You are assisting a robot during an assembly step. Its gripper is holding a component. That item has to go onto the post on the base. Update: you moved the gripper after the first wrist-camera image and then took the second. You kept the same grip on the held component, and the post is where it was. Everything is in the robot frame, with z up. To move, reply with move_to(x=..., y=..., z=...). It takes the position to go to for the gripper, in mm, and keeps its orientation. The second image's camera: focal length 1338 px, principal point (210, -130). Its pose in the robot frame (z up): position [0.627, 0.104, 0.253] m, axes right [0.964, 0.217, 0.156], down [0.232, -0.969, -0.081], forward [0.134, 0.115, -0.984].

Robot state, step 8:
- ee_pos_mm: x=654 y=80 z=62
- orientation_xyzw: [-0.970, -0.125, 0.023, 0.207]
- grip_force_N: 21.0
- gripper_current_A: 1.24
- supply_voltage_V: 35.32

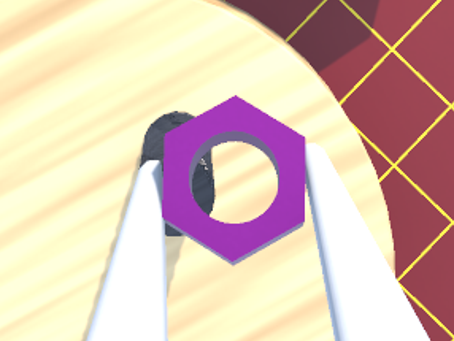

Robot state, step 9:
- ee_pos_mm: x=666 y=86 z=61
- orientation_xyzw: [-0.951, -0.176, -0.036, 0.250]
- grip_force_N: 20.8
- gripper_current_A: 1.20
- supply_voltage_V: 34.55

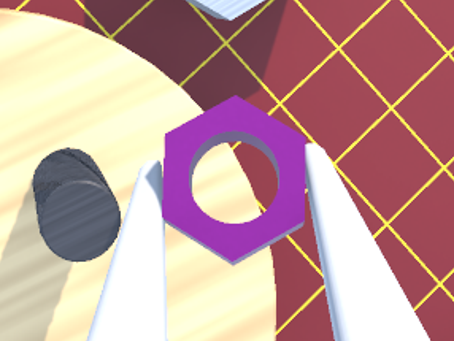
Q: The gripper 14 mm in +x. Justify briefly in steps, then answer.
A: Now at x=666 y=86 z=61
Move by x=14 y=0 z=0
x: 666 + 14 = 680
y: 86 + 0 = 86
z: 61 + 0 = 61
So: move_to(x=680, y=86, z=61)
